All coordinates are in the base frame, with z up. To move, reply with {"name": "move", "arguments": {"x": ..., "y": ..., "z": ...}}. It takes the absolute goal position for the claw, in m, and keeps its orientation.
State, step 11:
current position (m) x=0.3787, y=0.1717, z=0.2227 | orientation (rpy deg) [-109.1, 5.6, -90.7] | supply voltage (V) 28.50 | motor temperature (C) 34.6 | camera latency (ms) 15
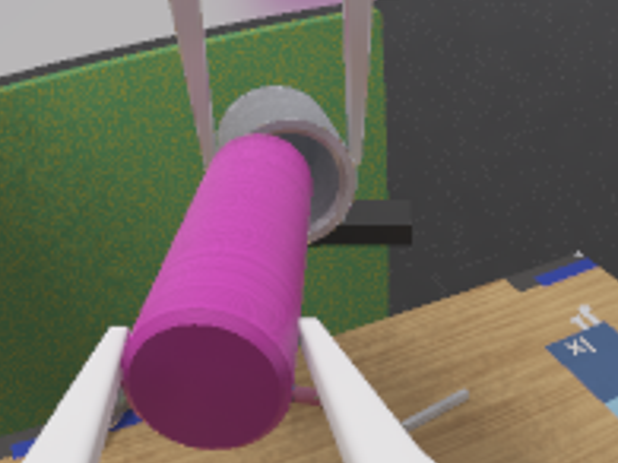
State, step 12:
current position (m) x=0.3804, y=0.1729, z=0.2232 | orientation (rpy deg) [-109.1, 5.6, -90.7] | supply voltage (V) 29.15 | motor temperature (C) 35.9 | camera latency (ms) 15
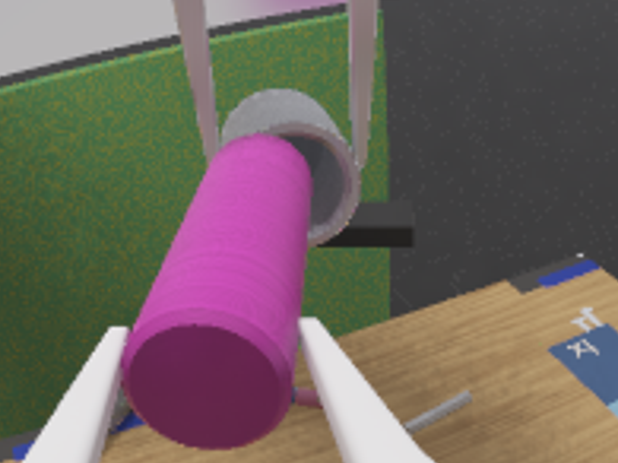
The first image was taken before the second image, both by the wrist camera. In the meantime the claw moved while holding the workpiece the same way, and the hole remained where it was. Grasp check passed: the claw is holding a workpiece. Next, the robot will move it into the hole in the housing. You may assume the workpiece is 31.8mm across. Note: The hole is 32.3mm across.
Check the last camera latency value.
15 ms
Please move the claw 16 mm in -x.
{"name": "move", "arguments": {"x": 0.3644, "y": 0.1729, "z": 0.2232}}
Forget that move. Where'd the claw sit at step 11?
x=0.3787, y=0.1717, z=0.2227
